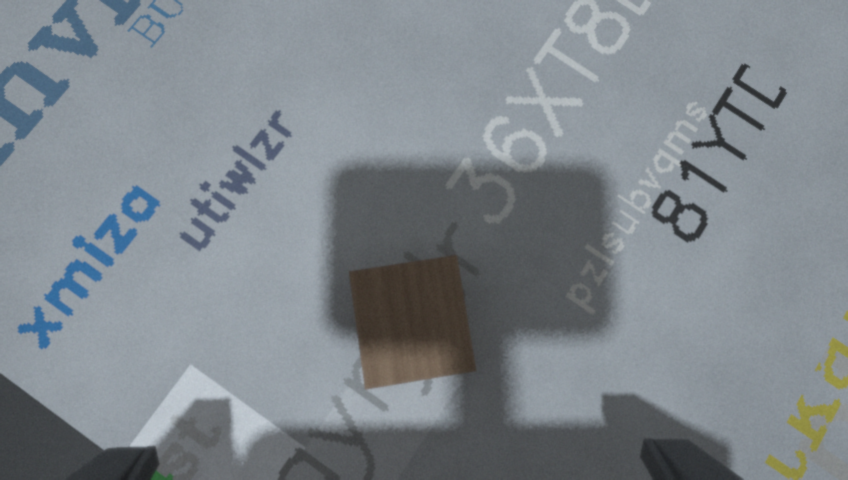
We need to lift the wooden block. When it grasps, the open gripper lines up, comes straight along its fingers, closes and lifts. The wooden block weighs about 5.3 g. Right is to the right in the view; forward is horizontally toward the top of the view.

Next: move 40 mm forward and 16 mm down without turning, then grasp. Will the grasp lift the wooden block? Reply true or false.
false

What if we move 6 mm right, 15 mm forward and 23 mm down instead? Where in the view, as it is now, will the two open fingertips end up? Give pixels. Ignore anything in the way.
(237, 361) and (618, 358)

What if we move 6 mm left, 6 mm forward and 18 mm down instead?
(169, 402) and (576, 398)

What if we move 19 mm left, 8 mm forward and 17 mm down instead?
(111, 394) and (521, 389)

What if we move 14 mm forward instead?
(164, 375) and (636, 371)

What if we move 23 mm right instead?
(287, 452) and (761, 445)
